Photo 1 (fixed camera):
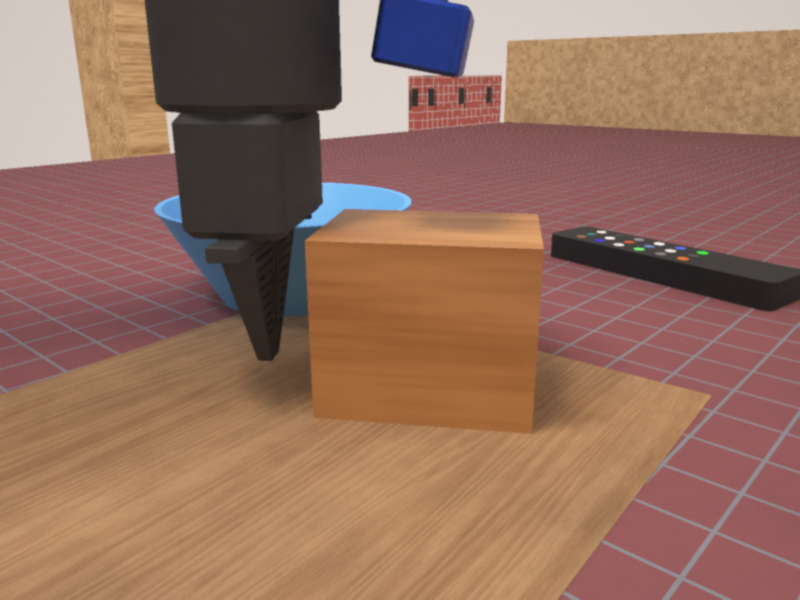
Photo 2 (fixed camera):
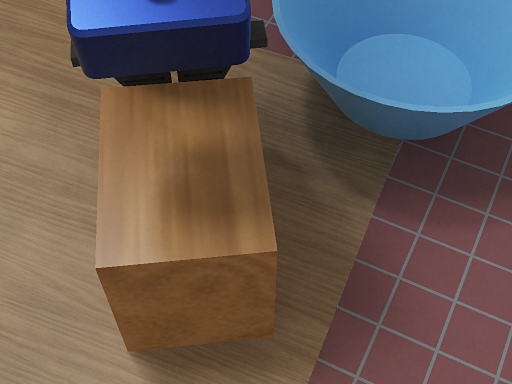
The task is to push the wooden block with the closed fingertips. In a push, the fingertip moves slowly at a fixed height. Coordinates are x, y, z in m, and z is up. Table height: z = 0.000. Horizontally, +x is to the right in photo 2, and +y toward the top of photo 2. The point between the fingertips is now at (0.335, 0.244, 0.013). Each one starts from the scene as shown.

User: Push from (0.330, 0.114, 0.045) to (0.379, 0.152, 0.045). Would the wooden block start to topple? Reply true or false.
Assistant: false

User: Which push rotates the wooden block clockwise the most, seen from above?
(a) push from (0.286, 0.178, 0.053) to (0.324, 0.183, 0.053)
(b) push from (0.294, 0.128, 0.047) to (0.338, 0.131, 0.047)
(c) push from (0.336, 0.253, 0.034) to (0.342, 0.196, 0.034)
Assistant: (a)
